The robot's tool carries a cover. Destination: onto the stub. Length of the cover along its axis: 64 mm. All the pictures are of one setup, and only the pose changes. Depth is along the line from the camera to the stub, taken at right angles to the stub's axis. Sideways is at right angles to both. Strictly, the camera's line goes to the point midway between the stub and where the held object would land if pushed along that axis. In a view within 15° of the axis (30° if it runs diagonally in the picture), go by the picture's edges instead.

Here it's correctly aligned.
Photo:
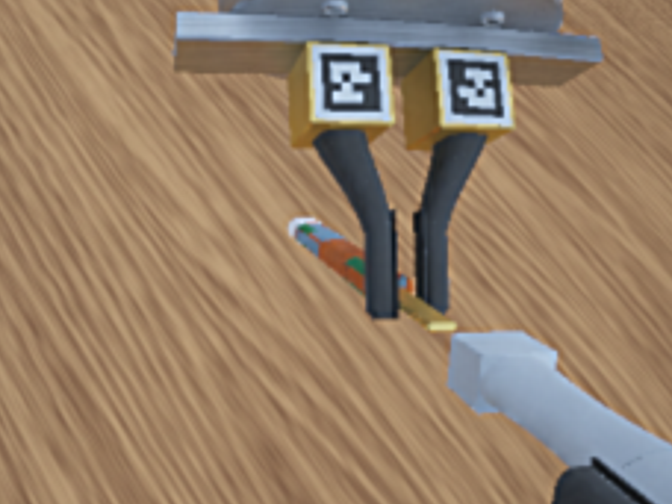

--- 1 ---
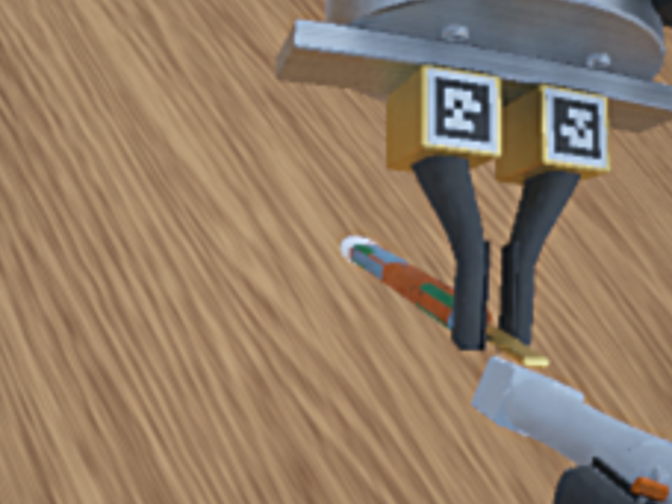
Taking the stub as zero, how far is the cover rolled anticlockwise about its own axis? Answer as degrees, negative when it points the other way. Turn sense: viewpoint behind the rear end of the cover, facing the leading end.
-16
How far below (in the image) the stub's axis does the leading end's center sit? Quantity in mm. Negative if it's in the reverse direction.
6.5
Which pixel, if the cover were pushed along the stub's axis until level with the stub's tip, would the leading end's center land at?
(480,367)

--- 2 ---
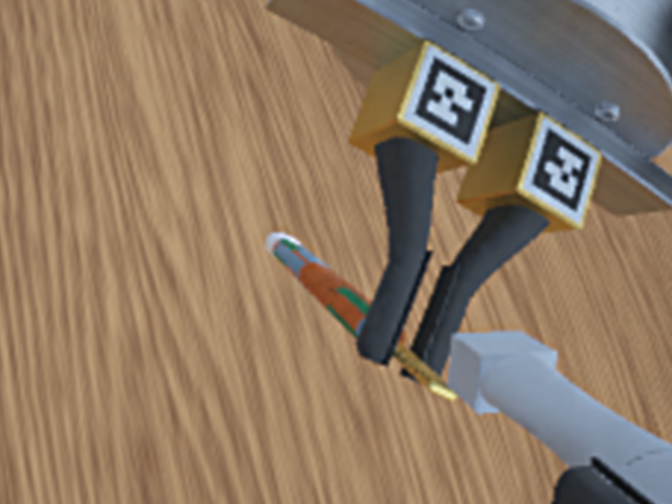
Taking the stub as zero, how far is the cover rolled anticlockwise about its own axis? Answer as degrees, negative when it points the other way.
26
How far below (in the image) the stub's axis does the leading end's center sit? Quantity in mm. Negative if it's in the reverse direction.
-8.3
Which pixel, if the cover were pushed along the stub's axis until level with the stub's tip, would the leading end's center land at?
(483,357)
